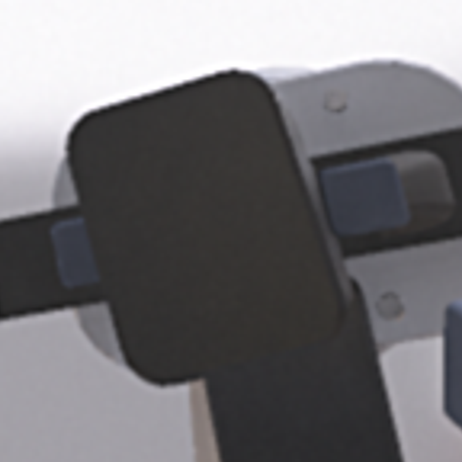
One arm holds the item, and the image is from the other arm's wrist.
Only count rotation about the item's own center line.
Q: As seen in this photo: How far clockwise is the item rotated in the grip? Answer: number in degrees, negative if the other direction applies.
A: -4
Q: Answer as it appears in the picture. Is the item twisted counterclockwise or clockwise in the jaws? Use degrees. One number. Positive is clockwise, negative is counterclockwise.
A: -4
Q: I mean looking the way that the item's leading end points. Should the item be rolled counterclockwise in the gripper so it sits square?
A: yes
